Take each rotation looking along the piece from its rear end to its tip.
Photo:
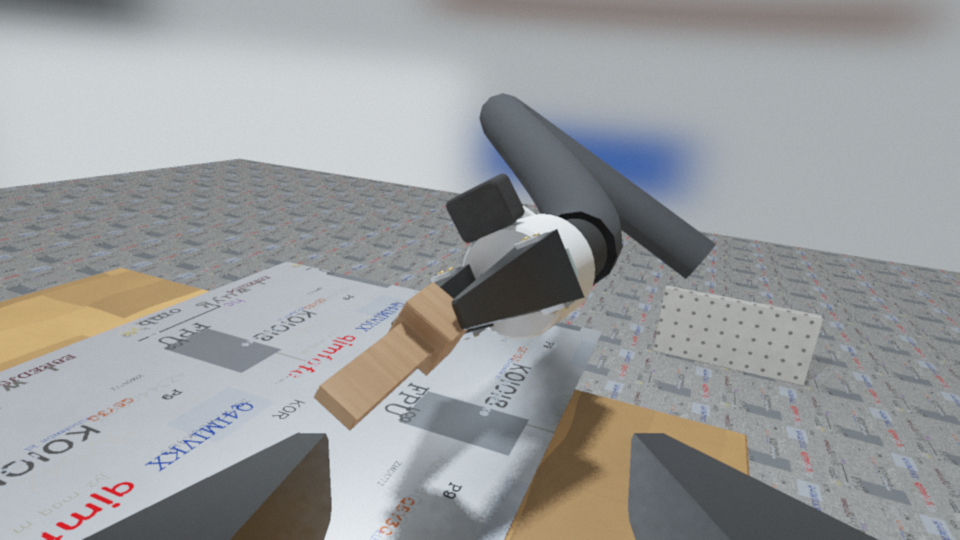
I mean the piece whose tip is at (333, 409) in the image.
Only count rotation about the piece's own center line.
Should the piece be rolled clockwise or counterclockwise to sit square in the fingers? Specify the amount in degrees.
29 degrees counterclockwise
